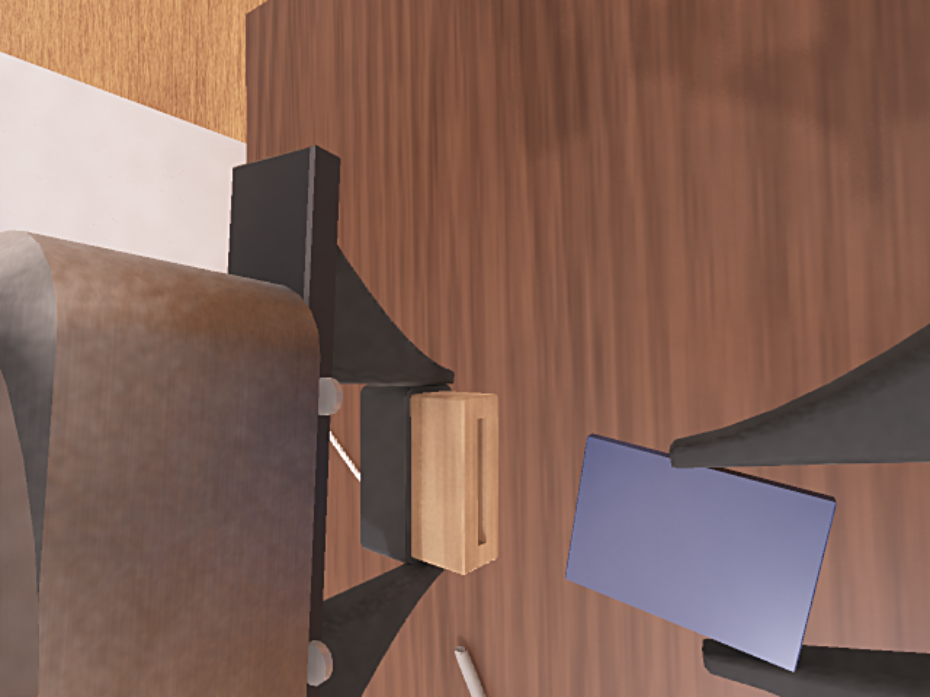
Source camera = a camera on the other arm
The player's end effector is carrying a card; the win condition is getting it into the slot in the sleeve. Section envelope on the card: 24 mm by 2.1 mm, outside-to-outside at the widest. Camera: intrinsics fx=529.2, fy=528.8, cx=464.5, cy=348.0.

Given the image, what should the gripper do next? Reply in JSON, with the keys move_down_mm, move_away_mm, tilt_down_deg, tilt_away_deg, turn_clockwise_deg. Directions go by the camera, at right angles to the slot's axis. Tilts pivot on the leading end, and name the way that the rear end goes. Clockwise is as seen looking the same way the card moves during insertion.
{"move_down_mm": -1.1, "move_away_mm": 6.1, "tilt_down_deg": -7, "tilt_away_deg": -13, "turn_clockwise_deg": 5}
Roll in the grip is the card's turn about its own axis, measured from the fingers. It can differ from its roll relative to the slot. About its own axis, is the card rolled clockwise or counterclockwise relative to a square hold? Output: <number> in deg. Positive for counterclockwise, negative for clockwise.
-5
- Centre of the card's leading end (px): [577, 506]
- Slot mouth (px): [482, 481]
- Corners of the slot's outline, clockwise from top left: [477, 418], [486, 417], [486, 542], [477, 546]
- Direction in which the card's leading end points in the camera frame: [-0.86, -0.18, 0.48]
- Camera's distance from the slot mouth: 10.7 cm
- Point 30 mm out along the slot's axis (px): [630, 509]
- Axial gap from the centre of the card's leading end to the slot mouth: 23.8 mm
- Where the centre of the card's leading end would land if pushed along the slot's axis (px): [461, 483]
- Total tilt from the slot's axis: 15°
